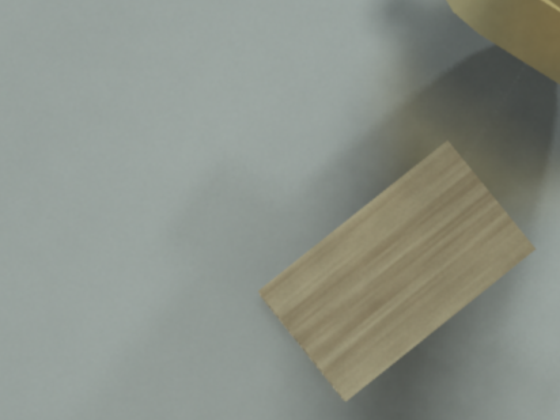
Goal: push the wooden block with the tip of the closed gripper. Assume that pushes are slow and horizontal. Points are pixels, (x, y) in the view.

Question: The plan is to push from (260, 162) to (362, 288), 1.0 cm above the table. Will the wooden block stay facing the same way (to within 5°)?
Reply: No
